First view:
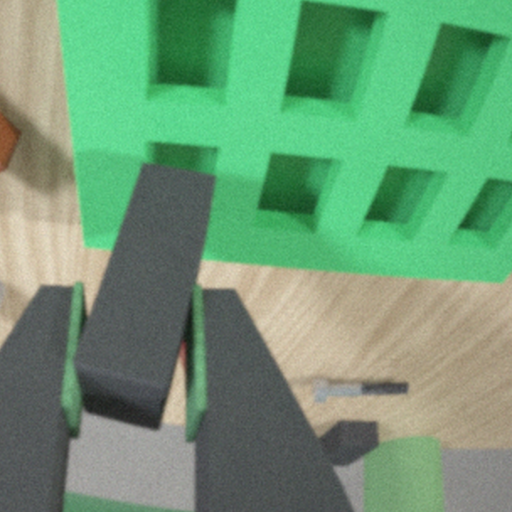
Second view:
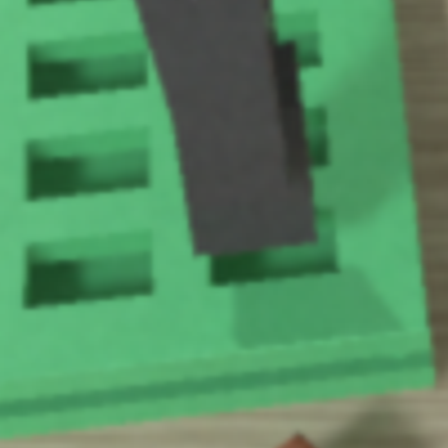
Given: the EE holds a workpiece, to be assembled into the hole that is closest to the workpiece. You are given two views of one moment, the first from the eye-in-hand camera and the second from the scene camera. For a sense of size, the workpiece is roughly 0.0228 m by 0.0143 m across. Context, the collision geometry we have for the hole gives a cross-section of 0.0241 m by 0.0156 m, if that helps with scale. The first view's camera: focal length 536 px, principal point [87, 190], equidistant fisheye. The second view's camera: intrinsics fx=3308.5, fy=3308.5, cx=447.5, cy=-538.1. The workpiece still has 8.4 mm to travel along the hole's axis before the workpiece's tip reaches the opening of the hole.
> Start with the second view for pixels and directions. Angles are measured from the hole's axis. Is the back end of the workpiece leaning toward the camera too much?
Yes

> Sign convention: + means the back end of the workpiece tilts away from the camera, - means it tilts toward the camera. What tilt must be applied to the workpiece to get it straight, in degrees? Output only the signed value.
+7

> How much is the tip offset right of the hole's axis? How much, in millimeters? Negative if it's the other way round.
-3

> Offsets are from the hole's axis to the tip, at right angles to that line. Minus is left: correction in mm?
3 mm
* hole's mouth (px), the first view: [179, 184]
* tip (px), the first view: [176, 205]
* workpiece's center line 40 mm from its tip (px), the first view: [125, 385]
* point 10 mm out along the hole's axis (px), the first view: [176, 219]
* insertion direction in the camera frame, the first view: [0.19, -0.72, 0.66]
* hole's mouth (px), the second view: [272, 247]
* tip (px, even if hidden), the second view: [253, 219]
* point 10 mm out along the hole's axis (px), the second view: [267, 211]
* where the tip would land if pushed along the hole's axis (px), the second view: [258, 249]
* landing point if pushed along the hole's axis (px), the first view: [179, 176]
